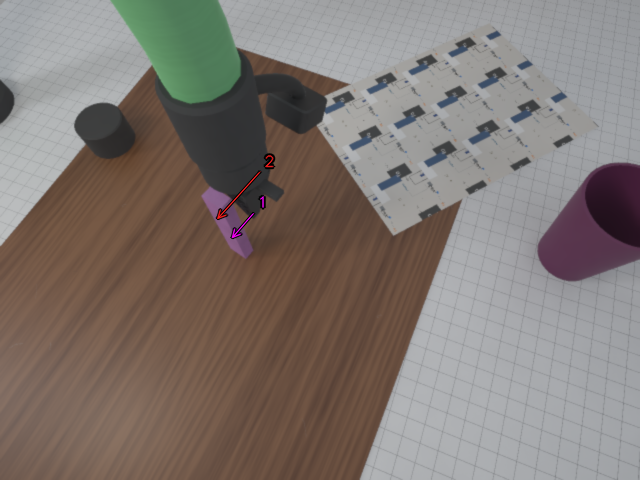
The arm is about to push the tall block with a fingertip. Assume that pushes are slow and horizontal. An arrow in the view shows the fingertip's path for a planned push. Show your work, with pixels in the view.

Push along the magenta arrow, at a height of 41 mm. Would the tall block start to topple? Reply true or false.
Center of mass: (230, 226)
Path: (253, 213) to (232, 237)
The push is 41 mm up, and the edge of the base is 6 mm past the center of mass.
Tipping takes table friction over about 0.1, and most tables have more.
Answer: true
